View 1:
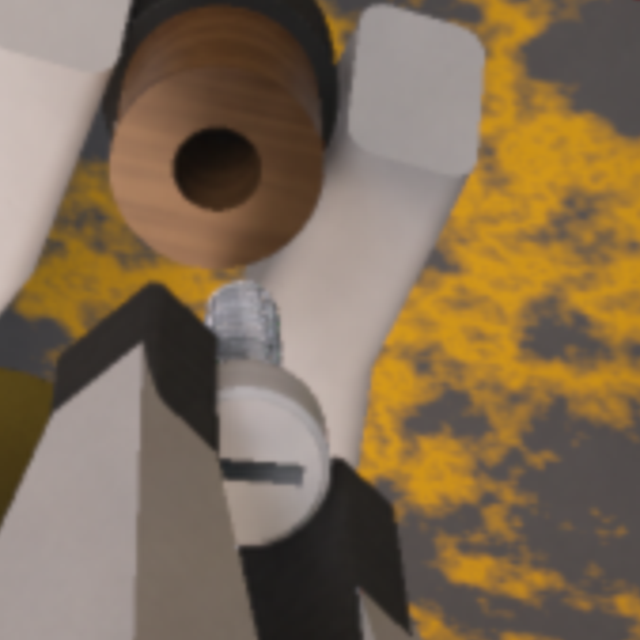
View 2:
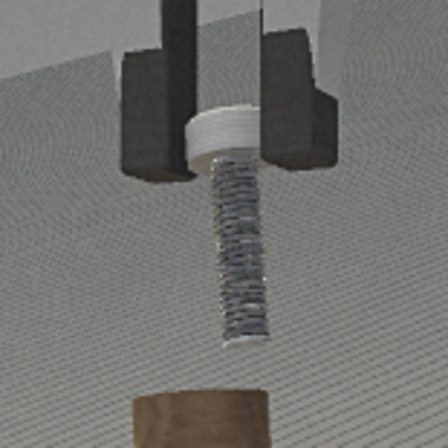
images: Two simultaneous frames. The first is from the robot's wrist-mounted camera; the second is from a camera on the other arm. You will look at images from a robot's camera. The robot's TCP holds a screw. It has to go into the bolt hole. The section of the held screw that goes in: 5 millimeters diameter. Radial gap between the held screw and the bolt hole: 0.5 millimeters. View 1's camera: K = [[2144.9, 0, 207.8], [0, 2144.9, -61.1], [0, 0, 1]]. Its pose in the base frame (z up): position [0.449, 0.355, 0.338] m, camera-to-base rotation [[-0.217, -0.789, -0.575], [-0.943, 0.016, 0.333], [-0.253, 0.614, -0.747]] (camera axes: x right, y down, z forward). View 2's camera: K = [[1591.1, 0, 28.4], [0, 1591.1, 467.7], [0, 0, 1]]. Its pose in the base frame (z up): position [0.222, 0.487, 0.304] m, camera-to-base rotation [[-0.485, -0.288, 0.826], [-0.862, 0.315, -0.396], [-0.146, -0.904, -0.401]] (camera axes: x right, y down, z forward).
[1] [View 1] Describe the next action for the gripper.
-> Swing the screw's rear end 3 degrees away from the camera, pivoting on its tip. Move the screw 1.9 mm left and 8.6 mm toward the camera. Then guide it straight in.
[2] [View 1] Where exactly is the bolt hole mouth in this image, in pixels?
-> [216, 169]
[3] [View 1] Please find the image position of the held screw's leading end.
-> [241, 315]
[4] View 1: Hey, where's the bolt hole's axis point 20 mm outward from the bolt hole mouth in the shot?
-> [211, 291]
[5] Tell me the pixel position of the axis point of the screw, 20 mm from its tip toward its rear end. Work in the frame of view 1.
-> [244, 443]
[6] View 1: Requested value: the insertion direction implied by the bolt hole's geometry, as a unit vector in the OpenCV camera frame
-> [0.02, -0.25, 0.97]
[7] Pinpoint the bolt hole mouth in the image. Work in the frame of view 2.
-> [199, 396]
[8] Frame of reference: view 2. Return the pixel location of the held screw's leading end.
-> [246, 344]
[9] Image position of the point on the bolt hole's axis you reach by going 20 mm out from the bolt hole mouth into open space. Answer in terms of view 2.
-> [189, 210]
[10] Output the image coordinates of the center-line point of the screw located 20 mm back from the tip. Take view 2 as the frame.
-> [233, 153]
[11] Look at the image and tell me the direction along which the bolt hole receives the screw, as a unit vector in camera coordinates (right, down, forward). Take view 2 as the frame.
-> [0.05, 1.00, -0.07]
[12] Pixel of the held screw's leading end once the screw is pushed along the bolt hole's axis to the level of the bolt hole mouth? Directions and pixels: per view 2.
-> [249, 386]
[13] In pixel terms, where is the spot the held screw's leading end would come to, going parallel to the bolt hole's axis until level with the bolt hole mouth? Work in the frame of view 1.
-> [242, 289]
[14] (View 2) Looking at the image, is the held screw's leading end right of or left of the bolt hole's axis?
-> Right
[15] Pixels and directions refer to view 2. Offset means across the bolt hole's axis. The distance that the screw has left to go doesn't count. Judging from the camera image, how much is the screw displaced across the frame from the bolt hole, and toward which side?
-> 5.2 mm toward the right
